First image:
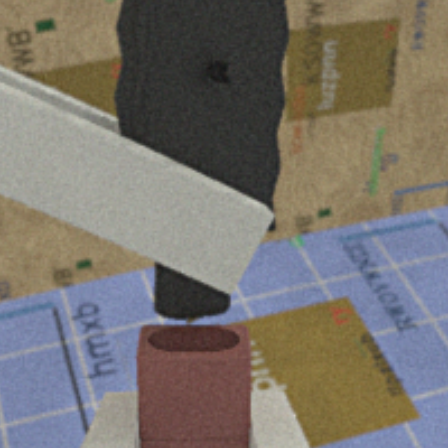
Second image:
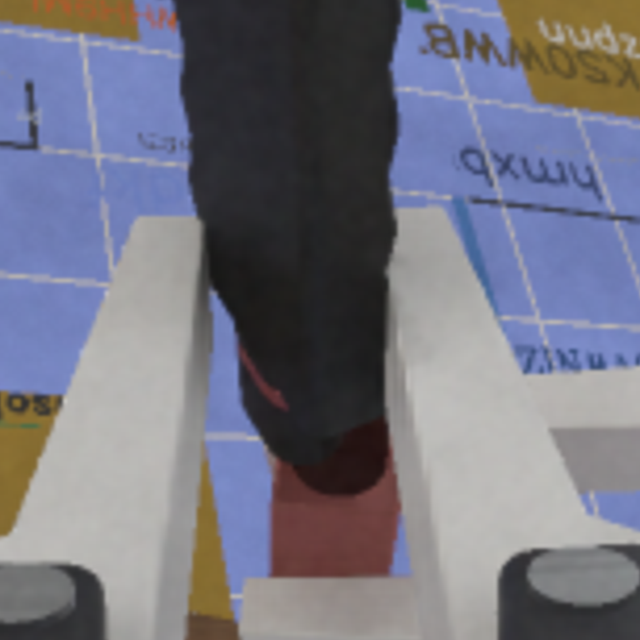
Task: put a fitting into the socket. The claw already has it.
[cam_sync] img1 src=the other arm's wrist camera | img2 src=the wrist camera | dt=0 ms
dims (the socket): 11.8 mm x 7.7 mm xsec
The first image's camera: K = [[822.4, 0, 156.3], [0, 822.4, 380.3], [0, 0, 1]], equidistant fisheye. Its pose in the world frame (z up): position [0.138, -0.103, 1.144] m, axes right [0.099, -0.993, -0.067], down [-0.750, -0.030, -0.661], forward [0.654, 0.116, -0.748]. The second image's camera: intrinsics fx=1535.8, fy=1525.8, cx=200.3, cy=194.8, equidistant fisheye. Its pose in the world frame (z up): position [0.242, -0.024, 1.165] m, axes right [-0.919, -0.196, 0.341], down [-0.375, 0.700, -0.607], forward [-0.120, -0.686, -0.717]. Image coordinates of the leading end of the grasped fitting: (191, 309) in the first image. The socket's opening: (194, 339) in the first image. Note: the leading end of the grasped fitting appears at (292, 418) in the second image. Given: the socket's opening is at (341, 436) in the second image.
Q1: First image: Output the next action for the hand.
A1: Swing the fitting's rear end 3° to the left and 3° toward the viewer, pivoting on its tip. Turn it 30° clockwise, as seen from its rear end. Move the fitting 4.0 mm toward the viewer. Then guide it straight in.
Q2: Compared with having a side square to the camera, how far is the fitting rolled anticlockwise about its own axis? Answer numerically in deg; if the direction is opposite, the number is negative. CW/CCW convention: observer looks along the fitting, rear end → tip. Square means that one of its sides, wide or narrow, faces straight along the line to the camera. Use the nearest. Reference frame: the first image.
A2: 31
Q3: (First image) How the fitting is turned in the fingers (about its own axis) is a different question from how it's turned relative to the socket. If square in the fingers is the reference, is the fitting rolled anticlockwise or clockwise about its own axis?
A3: anticlockwise
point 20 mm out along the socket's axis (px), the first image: (192, 184)
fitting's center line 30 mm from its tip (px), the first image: (203, 76)
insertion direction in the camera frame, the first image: [0.03, 0.89, 0.45]
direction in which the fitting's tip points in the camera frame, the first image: [-0.04, 0.91, 0.41]
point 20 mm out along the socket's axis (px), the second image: (354, 271)
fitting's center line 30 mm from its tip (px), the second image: (281, 124)
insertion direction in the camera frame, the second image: [0.02, 0.70, 0.71]
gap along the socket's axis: 2.4 mm
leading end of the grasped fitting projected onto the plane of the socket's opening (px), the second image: (291, 435)
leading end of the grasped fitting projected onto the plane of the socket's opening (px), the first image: (192, 326)
